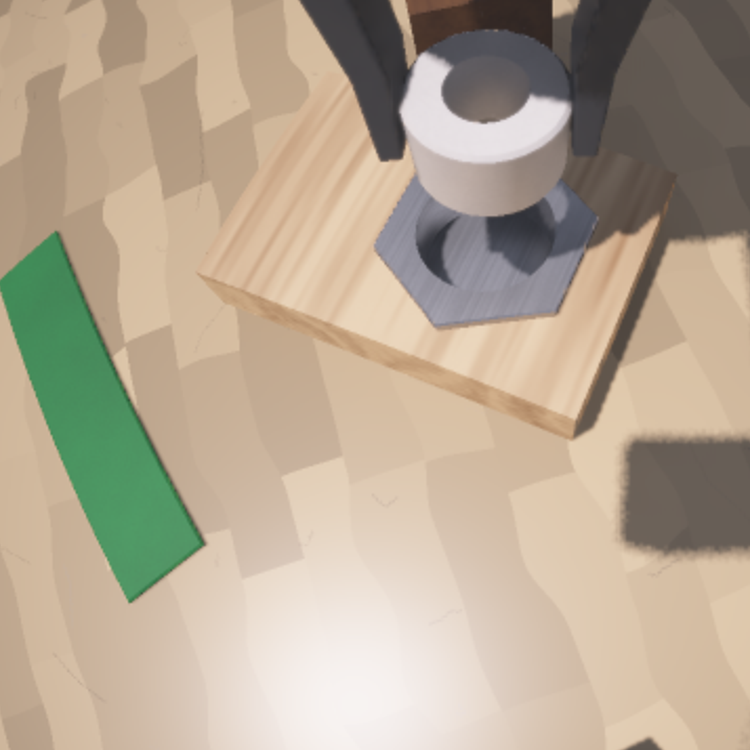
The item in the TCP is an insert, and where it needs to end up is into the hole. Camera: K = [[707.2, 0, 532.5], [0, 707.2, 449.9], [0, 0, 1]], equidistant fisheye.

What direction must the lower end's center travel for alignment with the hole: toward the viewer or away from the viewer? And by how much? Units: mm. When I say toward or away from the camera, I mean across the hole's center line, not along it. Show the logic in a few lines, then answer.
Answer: Lower end at [489, 149], hole at [485, 228]
Gap along the axis ≈ 28.1 mm
Pushed straight in, it lands at [497, 226]
Its miss has a component of 1.2 px away from the viewer
Scale that way ≈ 3.8 px/mm
Offset = 1.2 / 3.8 = 0.3 mm
Answer: toward, 0.3 mm
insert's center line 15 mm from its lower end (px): [486, 102]
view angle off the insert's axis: 33 degrees
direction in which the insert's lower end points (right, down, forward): [-0.02, 0.15, 0.99]
